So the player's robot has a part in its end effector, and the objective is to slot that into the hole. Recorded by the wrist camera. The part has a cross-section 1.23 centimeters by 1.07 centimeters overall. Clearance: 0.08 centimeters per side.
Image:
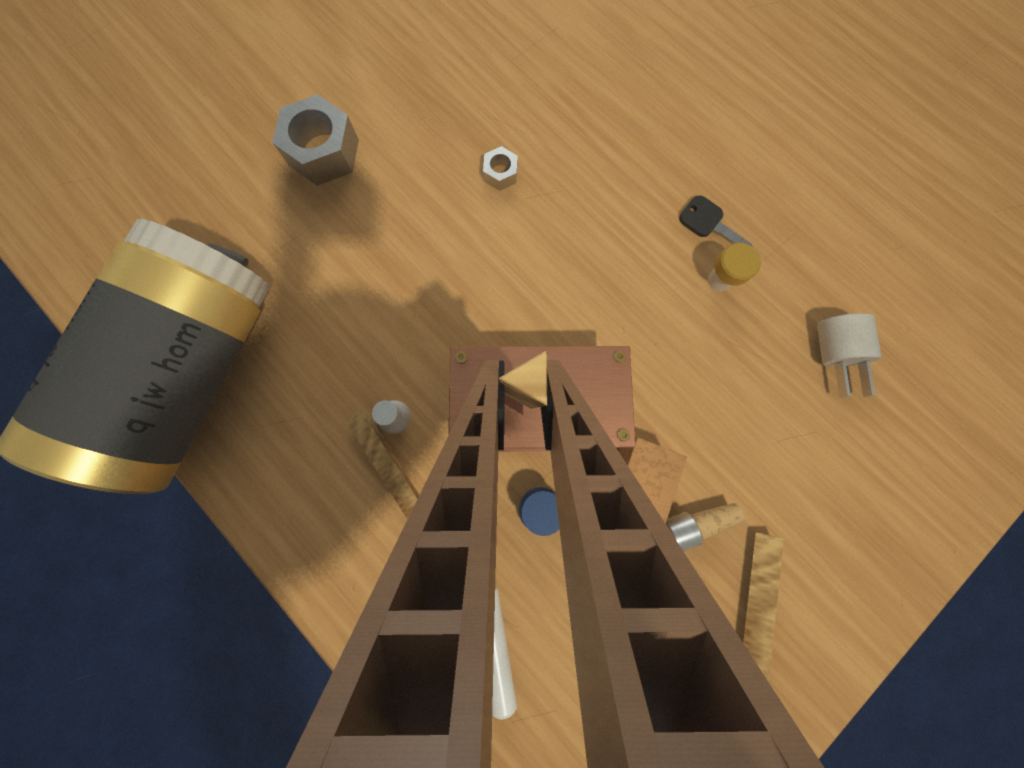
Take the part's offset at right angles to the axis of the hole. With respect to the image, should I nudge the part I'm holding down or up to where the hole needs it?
up
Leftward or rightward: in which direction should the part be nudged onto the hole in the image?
Leftward
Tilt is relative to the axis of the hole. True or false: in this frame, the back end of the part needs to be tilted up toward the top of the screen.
True
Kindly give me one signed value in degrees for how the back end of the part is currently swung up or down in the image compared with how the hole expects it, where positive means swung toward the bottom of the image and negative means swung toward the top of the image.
+7°
